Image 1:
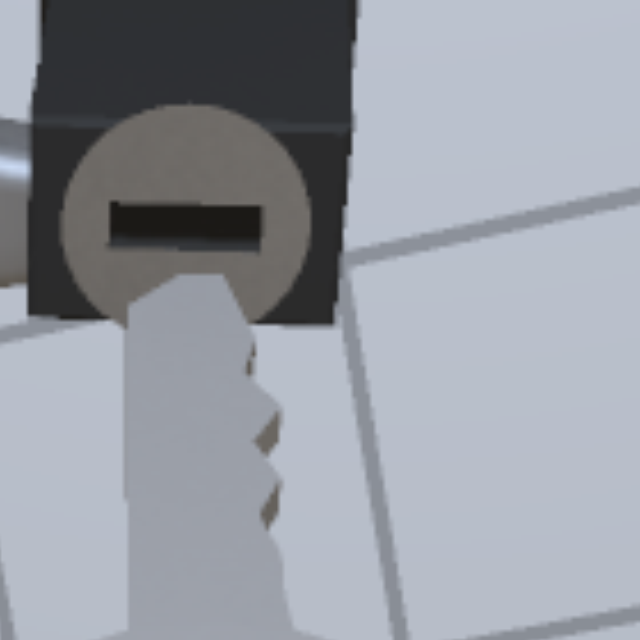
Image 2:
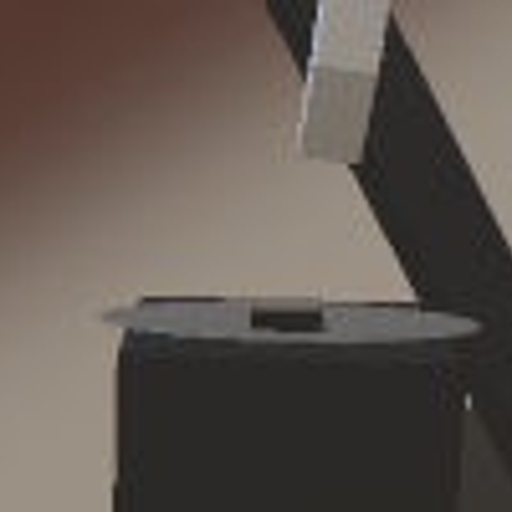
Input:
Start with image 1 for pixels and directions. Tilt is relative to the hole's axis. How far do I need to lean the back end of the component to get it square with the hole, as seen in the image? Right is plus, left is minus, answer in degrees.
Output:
-3°

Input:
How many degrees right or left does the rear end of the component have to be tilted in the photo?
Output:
3° left.

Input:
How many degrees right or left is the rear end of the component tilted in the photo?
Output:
3° right.

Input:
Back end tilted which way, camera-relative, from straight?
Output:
Away from the camera.

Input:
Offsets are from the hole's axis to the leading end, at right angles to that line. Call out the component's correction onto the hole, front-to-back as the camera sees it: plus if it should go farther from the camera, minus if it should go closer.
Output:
-1.2 mm

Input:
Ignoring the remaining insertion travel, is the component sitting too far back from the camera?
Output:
Yes.

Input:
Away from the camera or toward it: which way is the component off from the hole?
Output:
away

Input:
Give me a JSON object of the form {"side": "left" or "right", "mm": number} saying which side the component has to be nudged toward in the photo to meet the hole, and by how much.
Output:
{"side": "left", "mm": 1.0}
